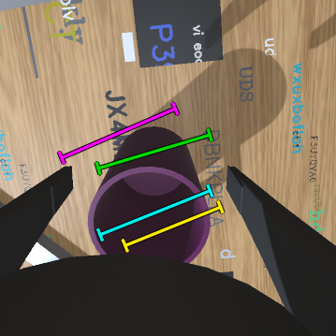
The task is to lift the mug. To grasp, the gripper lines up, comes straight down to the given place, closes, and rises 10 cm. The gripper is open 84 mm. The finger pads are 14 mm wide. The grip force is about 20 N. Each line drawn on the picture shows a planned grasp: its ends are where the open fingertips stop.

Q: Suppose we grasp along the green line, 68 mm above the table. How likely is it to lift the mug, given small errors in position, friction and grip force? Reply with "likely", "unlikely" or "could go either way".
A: unlikely
